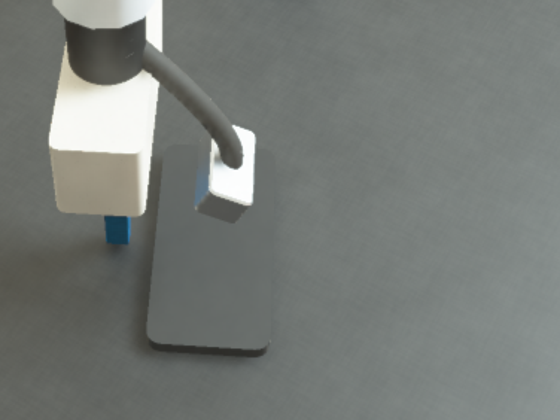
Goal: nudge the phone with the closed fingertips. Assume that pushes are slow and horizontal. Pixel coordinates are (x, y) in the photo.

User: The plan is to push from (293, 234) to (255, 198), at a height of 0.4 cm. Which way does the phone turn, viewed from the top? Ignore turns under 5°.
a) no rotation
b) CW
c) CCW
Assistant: c
